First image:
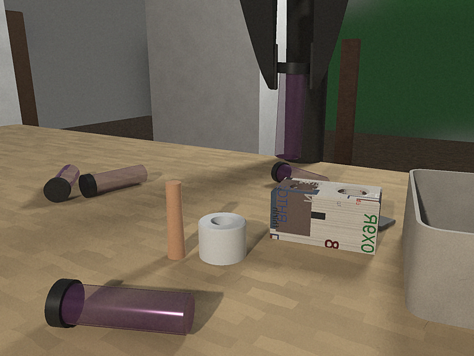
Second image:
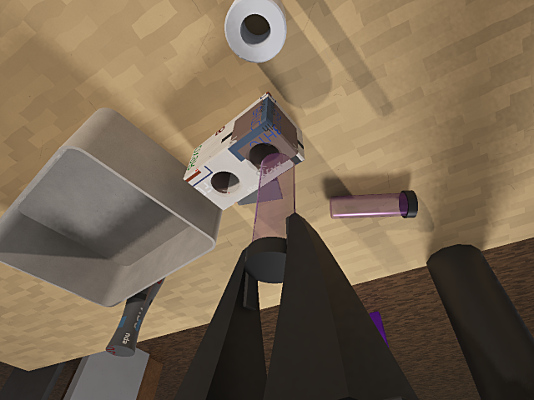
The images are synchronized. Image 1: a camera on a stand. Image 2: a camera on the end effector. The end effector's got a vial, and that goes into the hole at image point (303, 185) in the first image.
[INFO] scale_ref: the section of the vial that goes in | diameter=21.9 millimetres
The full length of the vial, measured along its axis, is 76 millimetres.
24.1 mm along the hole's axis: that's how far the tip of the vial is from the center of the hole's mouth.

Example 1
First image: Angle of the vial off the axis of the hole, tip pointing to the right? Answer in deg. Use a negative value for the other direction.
-2.2

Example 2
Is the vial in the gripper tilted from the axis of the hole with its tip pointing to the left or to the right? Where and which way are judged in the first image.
Left

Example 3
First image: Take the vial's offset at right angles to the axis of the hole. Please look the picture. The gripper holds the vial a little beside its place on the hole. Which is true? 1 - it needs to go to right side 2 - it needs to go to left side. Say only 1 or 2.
1

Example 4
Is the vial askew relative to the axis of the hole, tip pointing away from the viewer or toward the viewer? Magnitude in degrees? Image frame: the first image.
Away, 0.2°

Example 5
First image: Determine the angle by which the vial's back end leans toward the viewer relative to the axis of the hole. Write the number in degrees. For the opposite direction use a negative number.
0.2

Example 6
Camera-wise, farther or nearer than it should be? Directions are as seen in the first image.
Farther

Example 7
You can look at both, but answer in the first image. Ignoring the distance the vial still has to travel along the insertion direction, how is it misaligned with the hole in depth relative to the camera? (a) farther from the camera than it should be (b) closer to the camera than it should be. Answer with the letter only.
a
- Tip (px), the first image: [287, 156]
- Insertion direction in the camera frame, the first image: [0.00, 0.96, 0.28]
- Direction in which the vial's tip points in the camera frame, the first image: [-0.03, 0.96, 0.29]
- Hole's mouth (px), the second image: [264, 158]
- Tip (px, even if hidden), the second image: [277, 166]
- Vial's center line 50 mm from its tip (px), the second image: [274, 224]
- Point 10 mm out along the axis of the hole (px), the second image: [263, 166]
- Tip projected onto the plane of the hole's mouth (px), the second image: [278, 145]
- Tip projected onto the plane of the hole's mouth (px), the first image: [286, 184]
